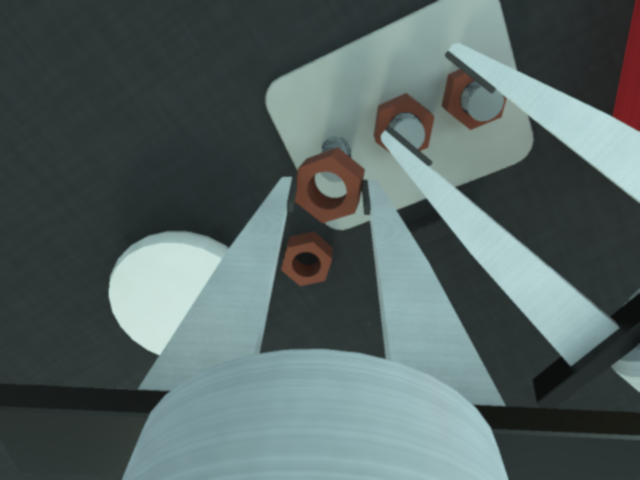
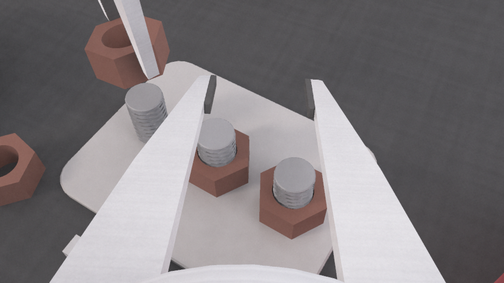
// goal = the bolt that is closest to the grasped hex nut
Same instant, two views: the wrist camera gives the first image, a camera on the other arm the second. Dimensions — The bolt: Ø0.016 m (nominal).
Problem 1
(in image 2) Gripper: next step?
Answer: Swing the grasped hex nut's rear end 2.8° right and 11.0° toward the camera, pivoting on its leading end. Shift the grasped hex nut 1 mm toward the camera. Then push it straight on.
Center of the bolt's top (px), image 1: [335, 166]
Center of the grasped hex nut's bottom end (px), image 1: [333, 179]
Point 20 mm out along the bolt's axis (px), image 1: [335, 181]
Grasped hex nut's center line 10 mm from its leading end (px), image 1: [328, 187]
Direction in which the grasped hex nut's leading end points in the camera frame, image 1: [0.23, -0.44, 0.87]
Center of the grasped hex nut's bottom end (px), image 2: [134, 64]
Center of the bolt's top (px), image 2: [143, 96]
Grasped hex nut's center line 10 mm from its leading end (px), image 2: [126, 43]
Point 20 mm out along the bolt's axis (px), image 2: [134, 62]
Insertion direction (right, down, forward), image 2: [0.01, 0.57, 0.82]
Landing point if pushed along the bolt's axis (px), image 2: [142, 94]
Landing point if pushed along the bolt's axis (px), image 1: [333, 166]
